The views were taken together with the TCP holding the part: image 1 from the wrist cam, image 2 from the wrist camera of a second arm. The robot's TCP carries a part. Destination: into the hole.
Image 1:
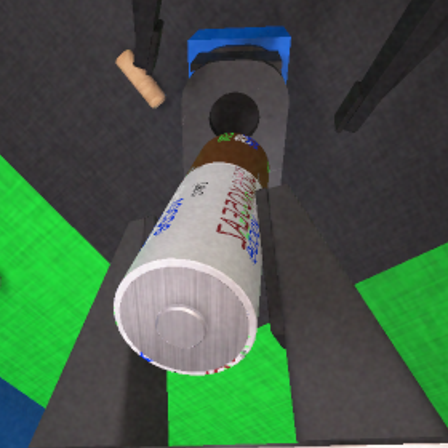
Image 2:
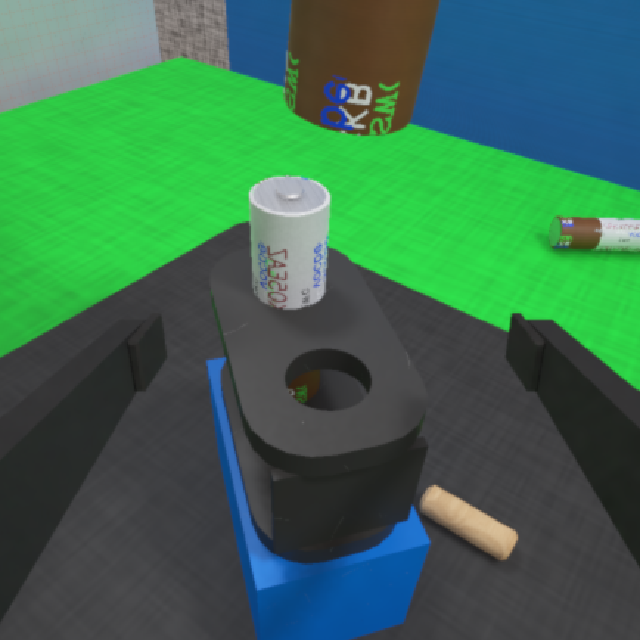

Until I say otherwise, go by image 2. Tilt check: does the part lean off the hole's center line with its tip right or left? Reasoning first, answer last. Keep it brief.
Tip at (347, 107)
10 mm back along its center line: (358, 40)
If it were straight, that would be at (352, 39)
The difference has a component of 5.8 px right
At about 6.66 px/mm, that's 5.8 / 6.66 = 0.9 mm
Its back end leans asin(0.9 / 10) = 5° that way, so its tip points left
Answer: left
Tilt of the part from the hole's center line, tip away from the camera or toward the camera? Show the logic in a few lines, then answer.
Tip at (347, 107)
10 mm back along its center line: (358, 40)
If it were straight, that would be at (352, 39)
The difference has a component of 0.8 px toward the camera
At about 1.86 px/mm, that's 0.8 / 1.86 = 0.4 mm
Its back end leans asin(0.4 / 10) = 2° that way, so its tip points away from the camera
Answer: away
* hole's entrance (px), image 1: (234, 118)
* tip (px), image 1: (232, 169)
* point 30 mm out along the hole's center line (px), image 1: (231, 141)
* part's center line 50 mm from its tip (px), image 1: (204, 254)
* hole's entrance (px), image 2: (328, 378)
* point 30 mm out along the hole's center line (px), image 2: (335, 278)
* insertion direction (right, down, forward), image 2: [-0.06, 0.73, 0.68]
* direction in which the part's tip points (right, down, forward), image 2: [-0.14, 0.69, 0.71]
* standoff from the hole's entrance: 66.9 mm
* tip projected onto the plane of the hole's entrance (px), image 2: (327, 390)
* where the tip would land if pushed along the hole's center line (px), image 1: (237, 109)
